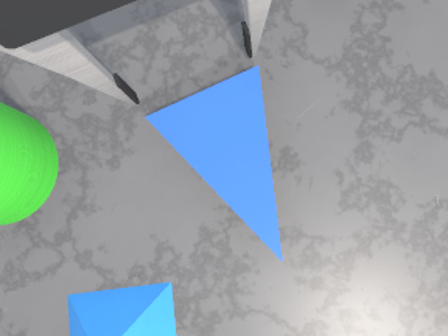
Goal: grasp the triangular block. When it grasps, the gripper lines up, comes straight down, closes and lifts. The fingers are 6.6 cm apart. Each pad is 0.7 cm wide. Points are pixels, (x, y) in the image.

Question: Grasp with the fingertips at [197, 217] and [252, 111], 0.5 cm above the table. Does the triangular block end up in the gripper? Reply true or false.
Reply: false
